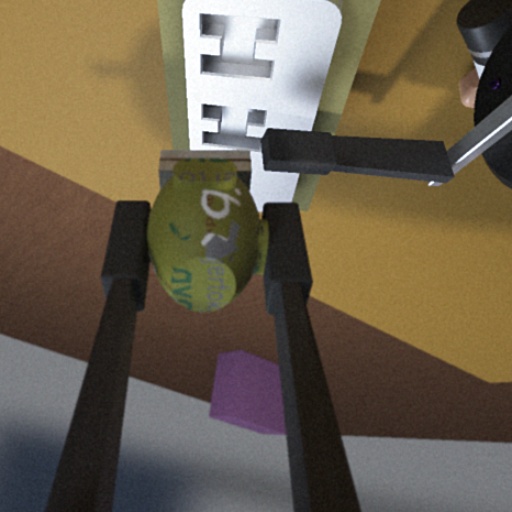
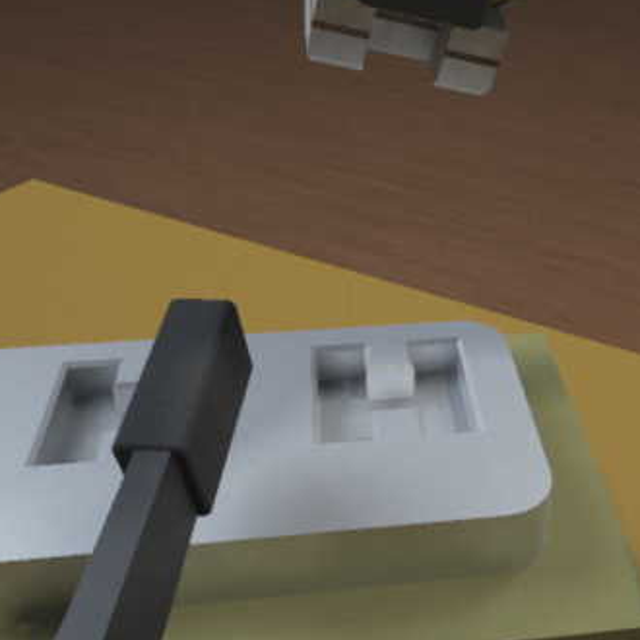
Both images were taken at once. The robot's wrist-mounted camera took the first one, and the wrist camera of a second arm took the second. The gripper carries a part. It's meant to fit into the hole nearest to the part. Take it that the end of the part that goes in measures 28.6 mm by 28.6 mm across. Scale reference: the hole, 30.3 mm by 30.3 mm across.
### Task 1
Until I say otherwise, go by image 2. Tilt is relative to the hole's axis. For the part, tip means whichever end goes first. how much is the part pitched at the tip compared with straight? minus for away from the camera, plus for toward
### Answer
-8°

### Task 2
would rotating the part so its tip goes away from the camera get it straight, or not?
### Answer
no

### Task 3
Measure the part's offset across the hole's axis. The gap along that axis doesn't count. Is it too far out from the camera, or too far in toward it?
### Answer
Too far out from the camera, 1.9 mm.

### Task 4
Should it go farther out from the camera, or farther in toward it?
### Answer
Farther in toward the camera, 1.9 mm.

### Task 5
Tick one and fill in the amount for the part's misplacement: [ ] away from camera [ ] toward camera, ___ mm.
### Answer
Away from camera, 1.9 mm

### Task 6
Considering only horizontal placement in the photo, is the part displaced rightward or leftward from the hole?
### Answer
It's displaced rightward.

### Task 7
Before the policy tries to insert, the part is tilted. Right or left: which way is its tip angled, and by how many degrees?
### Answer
Left, 15 degrees

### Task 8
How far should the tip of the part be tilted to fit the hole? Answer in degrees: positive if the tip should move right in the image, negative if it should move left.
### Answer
+15°

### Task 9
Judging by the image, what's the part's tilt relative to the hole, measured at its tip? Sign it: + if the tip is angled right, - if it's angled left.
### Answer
-15°
